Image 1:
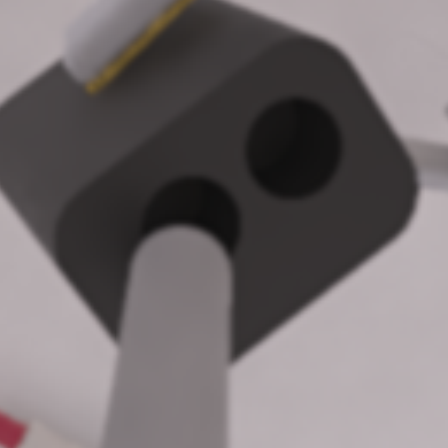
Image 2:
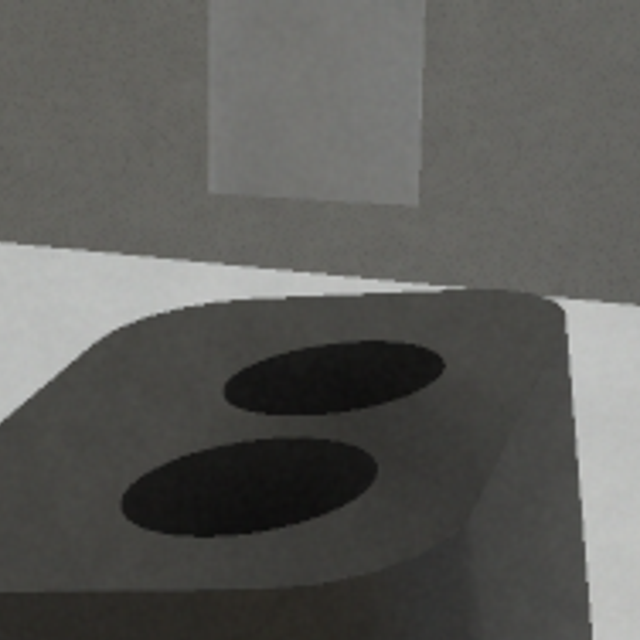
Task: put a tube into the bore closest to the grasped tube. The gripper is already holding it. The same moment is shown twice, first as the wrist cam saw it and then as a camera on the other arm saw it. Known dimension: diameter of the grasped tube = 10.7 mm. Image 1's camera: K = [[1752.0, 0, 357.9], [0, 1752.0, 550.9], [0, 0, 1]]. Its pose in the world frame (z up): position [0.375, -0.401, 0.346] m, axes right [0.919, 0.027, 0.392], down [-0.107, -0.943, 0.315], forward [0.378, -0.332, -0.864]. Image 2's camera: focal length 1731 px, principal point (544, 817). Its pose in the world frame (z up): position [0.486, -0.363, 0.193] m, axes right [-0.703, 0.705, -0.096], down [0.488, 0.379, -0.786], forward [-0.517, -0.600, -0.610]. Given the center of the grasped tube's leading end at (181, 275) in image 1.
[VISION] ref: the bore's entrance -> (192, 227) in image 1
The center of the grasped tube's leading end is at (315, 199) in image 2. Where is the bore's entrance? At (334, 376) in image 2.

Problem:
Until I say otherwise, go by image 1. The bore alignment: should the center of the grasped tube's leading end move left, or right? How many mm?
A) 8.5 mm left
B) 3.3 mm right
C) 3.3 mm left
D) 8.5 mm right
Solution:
B

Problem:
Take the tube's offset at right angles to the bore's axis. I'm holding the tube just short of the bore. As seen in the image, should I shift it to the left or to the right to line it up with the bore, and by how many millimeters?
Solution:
To the right, 3.3 mm

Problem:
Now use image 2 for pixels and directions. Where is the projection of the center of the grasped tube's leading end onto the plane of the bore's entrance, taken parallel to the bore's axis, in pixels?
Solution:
(338, 348)

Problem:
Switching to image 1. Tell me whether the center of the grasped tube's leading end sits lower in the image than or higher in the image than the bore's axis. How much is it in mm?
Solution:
Lower, 3.4 mm

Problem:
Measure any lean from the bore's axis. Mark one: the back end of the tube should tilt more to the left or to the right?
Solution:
right

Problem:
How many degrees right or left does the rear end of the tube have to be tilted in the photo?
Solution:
15° right.

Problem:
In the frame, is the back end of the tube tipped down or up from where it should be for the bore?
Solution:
down

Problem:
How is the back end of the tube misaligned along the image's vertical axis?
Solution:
Tilted down

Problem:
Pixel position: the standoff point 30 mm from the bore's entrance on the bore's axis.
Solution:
(266, 293)

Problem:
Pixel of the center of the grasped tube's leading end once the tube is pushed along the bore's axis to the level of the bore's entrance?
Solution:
(164, 258)

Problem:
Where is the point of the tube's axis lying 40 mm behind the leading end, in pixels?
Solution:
(168, 410)
